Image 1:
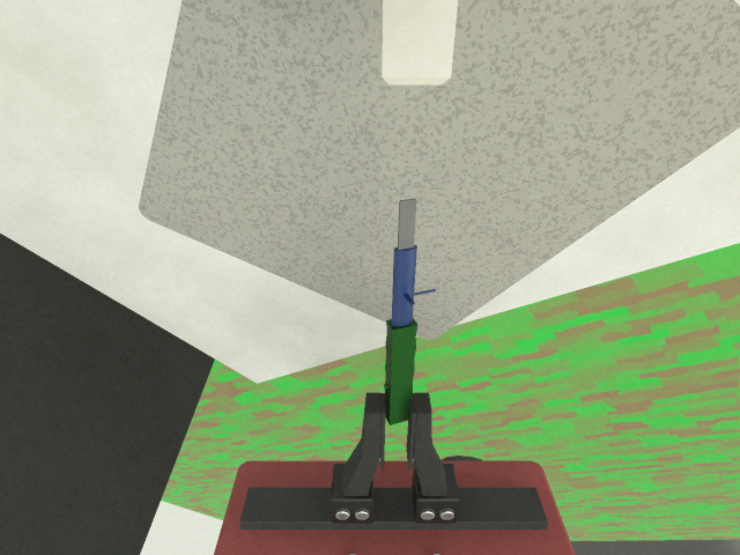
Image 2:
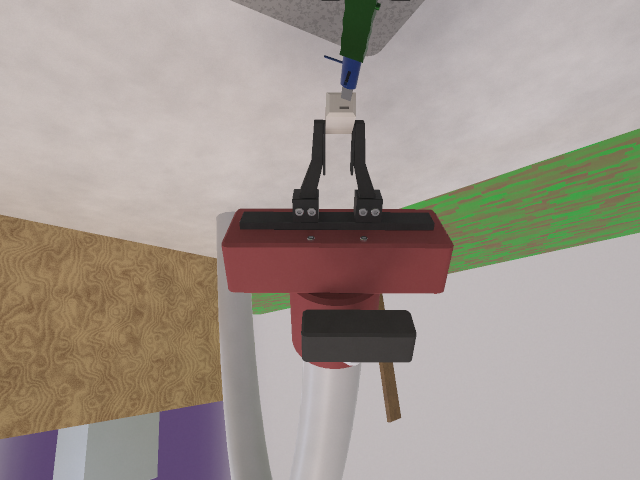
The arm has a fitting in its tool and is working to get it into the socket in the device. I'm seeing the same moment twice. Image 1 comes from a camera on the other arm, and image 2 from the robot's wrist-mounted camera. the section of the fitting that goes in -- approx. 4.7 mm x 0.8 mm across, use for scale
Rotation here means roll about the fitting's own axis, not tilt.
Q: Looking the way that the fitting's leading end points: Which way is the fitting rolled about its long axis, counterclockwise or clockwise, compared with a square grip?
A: clockwise
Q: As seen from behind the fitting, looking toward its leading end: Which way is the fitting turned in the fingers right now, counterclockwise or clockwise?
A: clockwise
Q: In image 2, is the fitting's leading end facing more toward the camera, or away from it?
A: away
